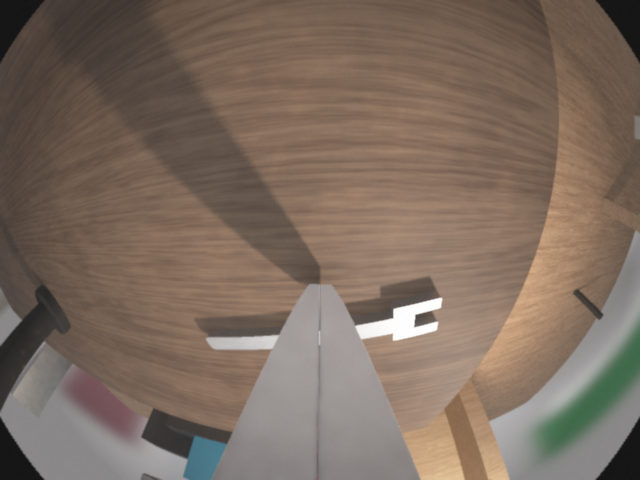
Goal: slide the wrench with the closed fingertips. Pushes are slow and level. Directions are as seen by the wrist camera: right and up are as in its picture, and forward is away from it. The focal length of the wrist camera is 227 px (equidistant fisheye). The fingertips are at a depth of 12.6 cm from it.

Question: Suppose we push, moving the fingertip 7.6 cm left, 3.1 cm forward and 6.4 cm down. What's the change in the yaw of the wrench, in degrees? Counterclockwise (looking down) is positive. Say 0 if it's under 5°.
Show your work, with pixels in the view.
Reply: The push goes from (320, 290) to (226, 354).
In the view, it goes mostly left.
The center of mass is at (327, 332).
The push's line passes above the center of mass.
Pushing left, above the center of mass, turns it counterclockwise.
Answer: 15

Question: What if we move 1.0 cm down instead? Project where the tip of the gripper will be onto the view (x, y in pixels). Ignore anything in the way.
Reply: (320, 307)

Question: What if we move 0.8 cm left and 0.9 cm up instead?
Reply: (306, 275)

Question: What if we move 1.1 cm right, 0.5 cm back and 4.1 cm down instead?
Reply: (339, 358)
